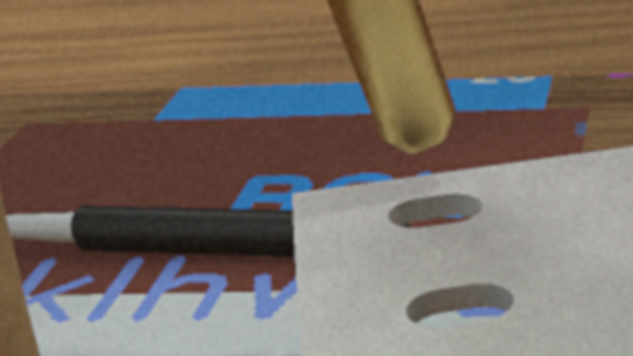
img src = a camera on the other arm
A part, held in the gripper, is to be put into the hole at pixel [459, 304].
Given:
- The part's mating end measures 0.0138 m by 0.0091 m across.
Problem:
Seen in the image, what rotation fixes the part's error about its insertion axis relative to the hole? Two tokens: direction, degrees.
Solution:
clockwise 10

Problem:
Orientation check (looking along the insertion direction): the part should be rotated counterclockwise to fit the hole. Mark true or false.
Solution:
False

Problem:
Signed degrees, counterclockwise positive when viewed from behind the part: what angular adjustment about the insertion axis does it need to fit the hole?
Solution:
-10

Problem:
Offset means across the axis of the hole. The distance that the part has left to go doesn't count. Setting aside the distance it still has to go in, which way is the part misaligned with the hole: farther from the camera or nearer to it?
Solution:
Farther

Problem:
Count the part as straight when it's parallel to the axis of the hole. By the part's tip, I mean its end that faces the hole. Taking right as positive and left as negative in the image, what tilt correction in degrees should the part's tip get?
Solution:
-11°

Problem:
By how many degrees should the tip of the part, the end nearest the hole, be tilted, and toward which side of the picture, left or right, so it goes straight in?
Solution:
11° to the left

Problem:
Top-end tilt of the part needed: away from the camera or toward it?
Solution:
The top end needs tilting 11° away from the camera.

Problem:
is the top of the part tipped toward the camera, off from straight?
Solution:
yes

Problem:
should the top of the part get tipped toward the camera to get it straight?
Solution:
no

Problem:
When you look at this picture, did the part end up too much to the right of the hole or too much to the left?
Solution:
left

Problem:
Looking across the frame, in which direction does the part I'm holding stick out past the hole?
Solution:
To the left.

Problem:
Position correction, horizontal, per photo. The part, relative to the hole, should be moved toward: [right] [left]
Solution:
Right
